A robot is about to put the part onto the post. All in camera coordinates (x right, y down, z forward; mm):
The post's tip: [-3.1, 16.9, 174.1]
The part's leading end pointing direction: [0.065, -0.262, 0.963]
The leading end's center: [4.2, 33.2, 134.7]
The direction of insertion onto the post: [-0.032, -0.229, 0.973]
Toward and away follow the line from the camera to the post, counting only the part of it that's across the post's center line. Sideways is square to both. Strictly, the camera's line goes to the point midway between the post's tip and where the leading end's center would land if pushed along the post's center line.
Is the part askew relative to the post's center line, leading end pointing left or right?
right

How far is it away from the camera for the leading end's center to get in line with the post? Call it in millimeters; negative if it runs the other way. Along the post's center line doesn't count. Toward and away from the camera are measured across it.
-7.3

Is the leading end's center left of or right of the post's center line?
right

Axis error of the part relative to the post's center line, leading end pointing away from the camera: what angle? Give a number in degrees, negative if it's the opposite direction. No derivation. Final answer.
-1
